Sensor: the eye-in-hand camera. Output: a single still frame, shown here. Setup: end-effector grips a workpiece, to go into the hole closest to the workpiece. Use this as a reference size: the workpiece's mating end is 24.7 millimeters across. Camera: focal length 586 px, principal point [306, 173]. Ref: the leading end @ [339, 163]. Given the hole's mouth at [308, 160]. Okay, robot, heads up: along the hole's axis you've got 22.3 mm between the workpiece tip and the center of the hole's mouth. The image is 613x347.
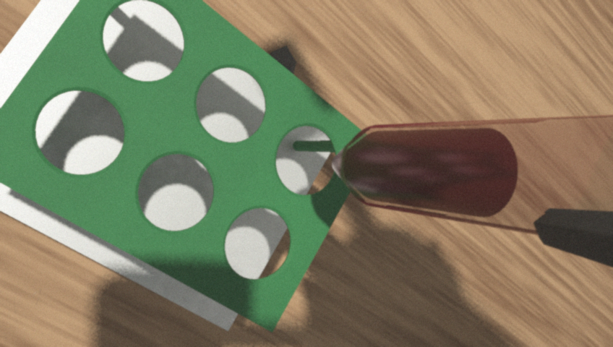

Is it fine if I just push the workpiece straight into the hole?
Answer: Yes. It's lined up and straight, so slide it straight in.
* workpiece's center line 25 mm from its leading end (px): [384, 166]
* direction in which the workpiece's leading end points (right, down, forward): [-0.48, -0.05, 0.88]
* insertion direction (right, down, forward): [-0.48, -0.05, 0.88]
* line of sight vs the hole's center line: 29 degrees
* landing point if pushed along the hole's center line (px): [307, 161]
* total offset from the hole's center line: 0.3 mm
